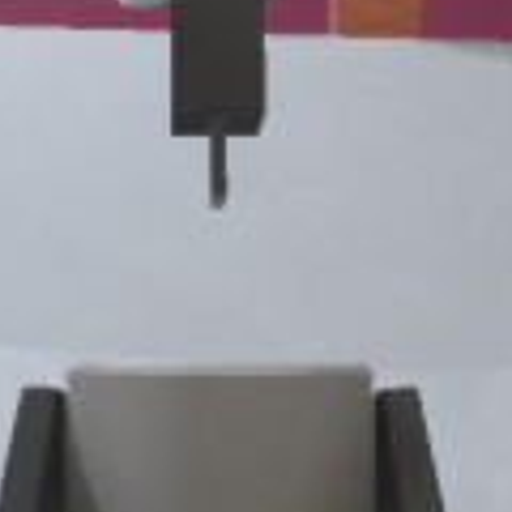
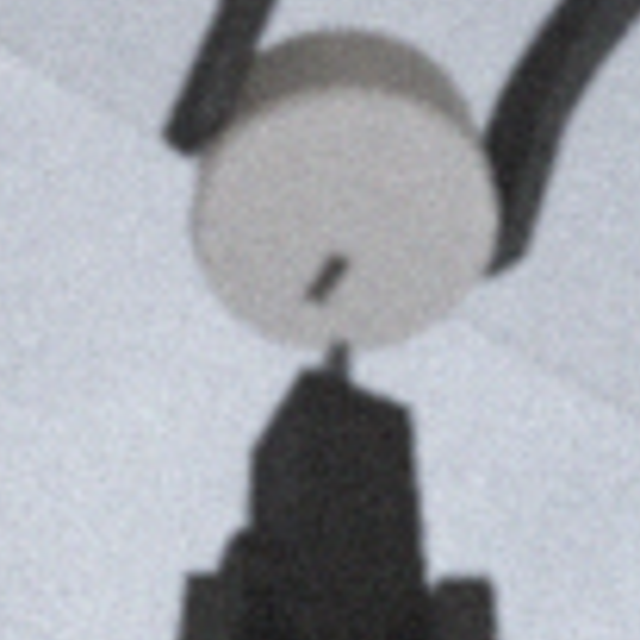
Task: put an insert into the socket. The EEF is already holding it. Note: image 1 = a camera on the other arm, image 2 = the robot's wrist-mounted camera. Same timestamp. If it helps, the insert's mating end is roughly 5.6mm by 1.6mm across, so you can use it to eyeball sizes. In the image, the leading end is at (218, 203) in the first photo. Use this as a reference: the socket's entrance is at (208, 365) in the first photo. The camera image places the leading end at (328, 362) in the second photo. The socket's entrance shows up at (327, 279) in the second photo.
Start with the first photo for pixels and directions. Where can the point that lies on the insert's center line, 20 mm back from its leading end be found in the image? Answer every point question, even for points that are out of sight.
(215, 31)
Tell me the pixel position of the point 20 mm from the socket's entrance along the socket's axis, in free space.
(208, 183)
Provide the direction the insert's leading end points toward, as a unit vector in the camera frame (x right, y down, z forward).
[0.02, 0.92, -0.40]
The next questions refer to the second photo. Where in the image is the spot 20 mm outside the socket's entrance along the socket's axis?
(330, 397)
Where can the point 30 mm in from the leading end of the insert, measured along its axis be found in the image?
(333, 613)
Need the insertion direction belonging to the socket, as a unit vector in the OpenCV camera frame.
[-0.02, -0.34, 0.94]
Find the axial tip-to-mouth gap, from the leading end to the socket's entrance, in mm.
17.5 mm
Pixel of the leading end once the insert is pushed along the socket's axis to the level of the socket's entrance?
(326, 262)
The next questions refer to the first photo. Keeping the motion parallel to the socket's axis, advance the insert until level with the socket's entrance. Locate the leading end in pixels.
(218, 365)
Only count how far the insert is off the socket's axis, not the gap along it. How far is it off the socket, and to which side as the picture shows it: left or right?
1.1 mm to the right
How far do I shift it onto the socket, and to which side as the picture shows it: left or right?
1.1 mm to the left
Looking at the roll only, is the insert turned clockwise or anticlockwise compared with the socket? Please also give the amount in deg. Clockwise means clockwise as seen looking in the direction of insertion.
Hard to tell from this view: probably between 0 degrees and 29 degrees anticlockwise. A closer look or another angle would help.
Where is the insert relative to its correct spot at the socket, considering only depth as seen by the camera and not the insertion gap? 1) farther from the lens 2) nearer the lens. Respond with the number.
2
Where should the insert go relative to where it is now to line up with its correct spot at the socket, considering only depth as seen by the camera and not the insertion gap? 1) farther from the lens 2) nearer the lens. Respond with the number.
1
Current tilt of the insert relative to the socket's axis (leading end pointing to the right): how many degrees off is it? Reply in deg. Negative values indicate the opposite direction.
1
